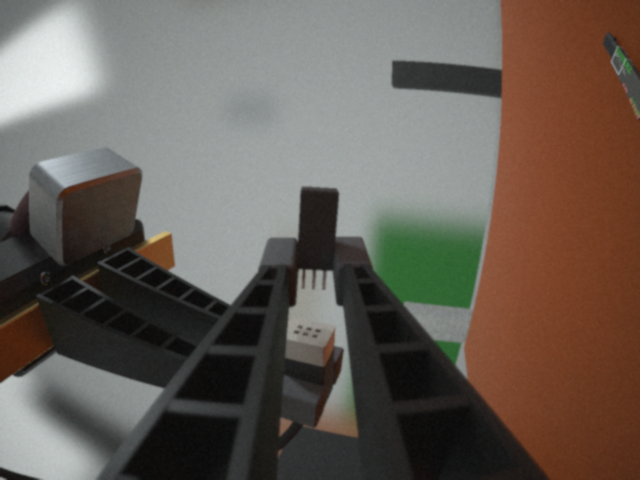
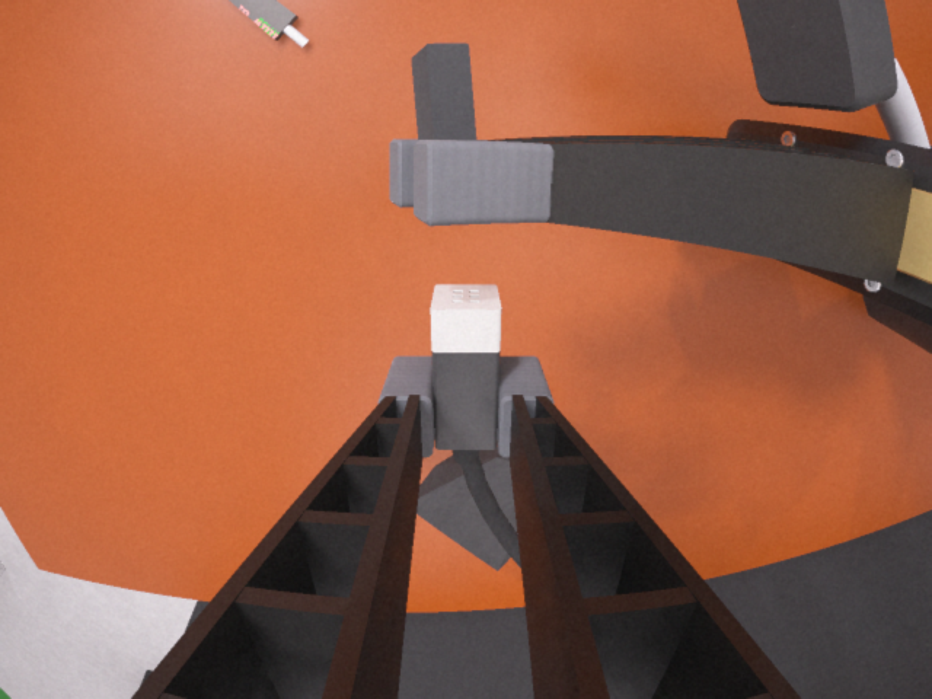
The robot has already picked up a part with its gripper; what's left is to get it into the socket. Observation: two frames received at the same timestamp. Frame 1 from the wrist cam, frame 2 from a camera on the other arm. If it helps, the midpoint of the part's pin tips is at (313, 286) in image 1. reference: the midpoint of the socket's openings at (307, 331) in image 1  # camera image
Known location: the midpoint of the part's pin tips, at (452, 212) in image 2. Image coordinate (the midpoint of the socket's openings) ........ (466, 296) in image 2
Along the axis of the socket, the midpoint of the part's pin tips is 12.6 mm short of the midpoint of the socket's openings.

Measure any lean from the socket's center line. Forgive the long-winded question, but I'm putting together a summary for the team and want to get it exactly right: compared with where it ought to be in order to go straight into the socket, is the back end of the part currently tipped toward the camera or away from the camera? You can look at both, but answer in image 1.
Away
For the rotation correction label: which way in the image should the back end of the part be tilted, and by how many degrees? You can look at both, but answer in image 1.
Left, 3°
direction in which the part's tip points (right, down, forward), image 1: [-0.06, 0.95, 0.29]
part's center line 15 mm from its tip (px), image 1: (317, 228)
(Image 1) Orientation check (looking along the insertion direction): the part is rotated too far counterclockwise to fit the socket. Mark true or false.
True
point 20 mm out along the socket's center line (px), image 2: (466, 163)
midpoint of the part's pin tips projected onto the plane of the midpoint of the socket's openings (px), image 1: (313, 327)
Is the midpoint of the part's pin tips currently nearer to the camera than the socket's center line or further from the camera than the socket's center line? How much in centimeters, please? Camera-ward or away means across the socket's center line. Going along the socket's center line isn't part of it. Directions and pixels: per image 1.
further, 0.2 cm
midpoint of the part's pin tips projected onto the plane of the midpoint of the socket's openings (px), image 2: (453, 294)
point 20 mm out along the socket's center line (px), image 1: (307, 262)
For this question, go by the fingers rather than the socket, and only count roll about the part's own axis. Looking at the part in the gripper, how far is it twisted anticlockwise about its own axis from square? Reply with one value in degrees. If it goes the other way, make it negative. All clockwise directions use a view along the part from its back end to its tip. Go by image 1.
0
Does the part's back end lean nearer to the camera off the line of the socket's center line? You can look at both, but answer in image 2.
no
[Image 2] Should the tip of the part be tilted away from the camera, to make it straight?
Yes
